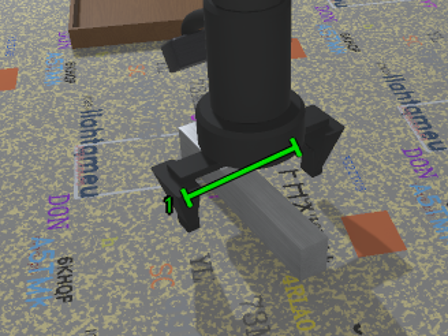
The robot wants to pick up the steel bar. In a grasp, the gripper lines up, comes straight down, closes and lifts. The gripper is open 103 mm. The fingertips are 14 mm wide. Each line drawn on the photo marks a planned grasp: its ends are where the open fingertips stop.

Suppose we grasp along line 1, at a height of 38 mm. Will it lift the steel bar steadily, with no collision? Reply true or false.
false
